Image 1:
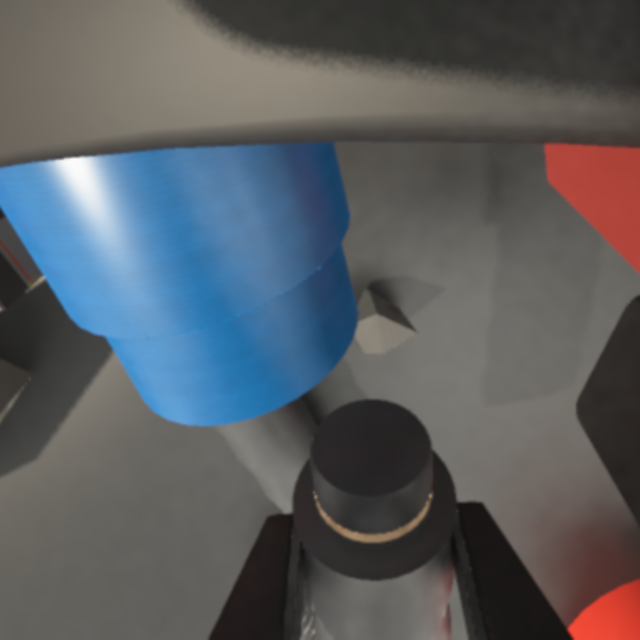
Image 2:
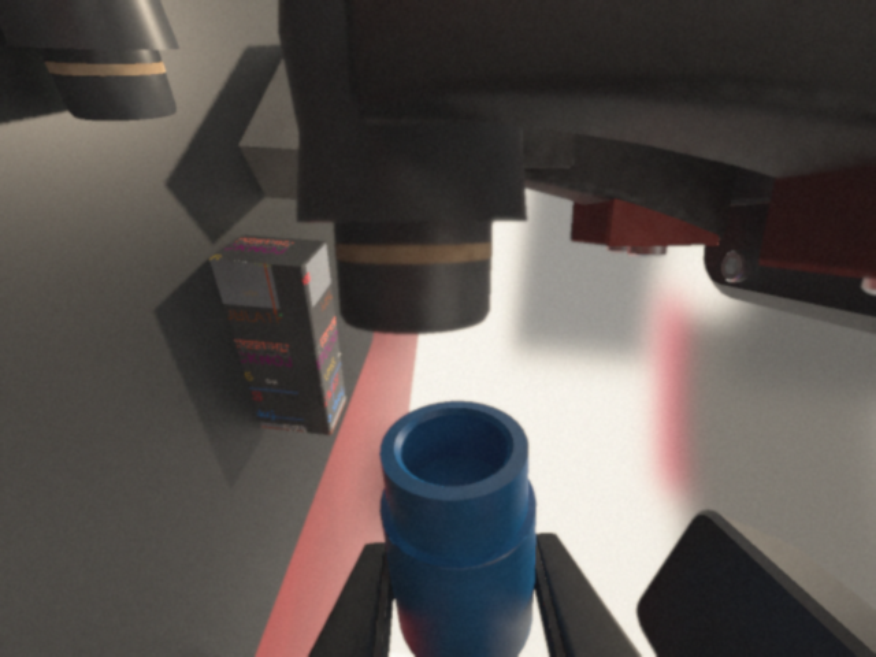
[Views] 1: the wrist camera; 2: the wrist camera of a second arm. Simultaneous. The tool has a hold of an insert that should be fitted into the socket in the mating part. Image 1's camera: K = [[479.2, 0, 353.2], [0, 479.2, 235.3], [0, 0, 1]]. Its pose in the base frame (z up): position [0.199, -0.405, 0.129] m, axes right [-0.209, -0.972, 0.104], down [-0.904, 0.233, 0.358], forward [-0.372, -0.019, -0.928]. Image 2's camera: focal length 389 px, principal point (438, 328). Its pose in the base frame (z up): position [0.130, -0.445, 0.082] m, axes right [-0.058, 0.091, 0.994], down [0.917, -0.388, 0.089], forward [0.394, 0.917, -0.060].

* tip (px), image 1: (370, 442)
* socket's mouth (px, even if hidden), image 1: (249, 331)
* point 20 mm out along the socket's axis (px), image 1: (295, 446)
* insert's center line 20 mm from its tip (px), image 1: (376, 530)
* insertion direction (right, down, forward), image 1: [-0.19, -0.85, -0.49]
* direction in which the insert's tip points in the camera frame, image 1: [-0.06, -0.90, -0.44]
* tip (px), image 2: (415, 315)
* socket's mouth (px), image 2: (453, 441)
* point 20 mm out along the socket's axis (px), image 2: (445, 330)
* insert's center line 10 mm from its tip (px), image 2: (414, 228)
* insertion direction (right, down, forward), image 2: [0.07, 0.92, 0.38]
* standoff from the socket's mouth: 26 mm
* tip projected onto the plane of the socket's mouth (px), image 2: (432, 484)
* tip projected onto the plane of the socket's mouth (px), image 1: (330, 298)

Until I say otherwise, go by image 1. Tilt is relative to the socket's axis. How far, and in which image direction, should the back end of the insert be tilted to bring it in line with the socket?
8.4° to the right

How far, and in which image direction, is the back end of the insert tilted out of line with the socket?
8.4° to the left

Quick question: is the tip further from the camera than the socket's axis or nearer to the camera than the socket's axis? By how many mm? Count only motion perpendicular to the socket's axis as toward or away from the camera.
further, 1 mm

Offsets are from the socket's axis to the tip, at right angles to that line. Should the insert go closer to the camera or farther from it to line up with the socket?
Closer

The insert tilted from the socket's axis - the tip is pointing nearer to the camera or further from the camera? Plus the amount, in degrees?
further, 1.5°

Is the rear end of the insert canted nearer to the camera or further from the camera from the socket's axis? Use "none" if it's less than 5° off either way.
none

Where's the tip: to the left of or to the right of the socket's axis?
right

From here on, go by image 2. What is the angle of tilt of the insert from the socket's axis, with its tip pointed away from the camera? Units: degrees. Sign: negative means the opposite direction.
-7.5
